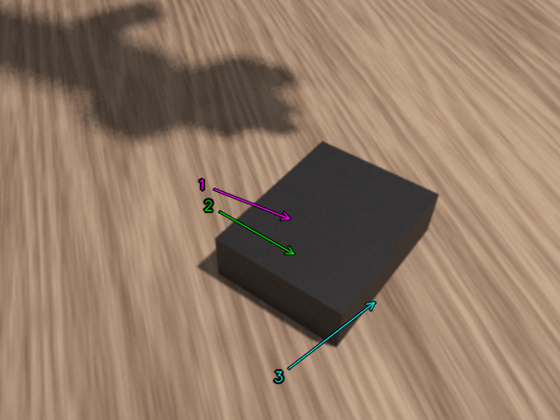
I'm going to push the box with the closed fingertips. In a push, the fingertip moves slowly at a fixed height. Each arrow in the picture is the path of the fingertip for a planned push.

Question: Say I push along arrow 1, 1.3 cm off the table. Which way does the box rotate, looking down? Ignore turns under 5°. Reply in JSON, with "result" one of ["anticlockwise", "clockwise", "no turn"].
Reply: {"result": "no turn"}
